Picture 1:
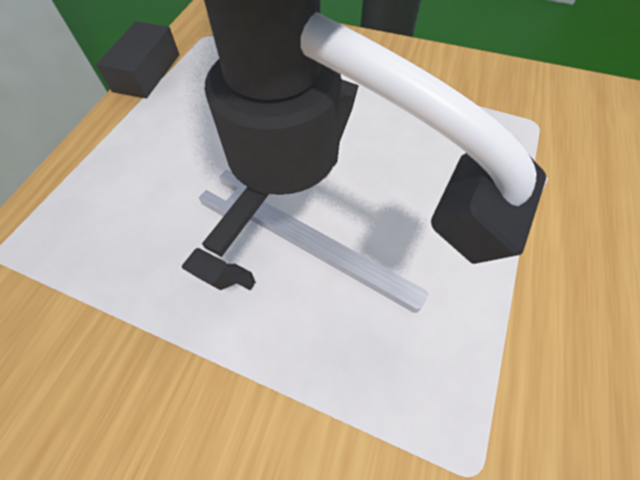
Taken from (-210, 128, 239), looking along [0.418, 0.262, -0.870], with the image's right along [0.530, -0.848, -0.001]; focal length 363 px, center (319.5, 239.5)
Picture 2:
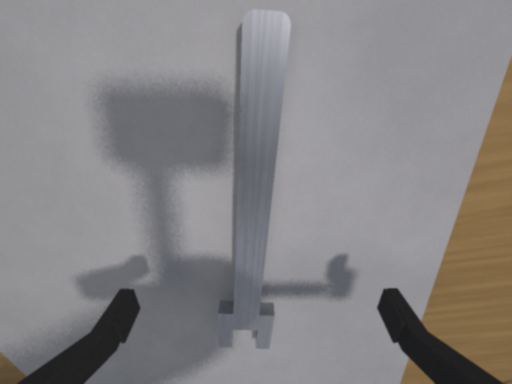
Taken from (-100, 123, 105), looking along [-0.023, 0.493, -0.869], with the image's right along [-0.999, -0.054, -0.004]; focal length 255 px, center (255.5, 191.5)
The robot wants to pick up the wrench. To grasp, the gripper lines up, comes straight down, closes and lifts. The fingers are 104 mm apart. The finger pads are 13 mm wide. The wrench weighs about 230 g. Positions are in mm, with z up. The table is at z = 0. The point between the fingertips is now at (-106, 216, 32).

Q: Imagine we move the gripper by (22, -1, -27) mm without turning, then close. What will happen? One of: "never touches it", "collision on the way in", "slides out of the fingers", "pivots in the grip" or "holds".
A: holds

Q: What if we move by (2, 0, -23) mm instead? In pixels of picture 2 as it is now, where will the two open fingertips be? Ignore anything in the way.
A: (152, 259) and (356, 258)
